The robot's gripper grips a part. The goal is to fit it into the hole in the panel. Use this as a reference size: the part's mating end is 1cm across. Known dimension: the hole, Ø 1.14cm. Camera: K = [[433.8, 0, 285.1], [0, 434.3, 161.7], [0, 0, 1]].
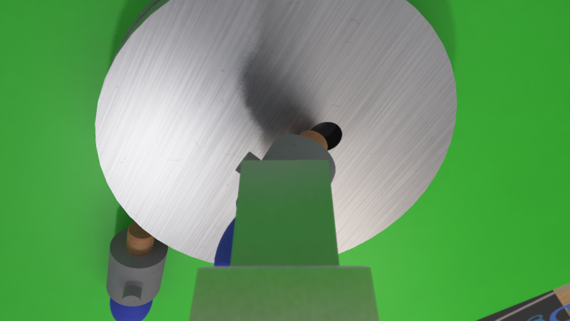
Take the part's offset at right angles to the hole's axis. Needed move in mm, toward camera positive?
-1.6 mm
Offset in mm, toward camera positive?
1.6 mm
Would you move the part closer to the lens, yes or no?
No
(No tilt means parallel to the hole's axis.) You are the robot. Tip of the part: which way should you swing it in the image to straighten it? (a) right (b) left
b
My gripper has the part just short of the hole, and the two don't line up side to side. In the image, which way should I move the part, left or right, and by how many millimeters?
Right, 4.1 mm
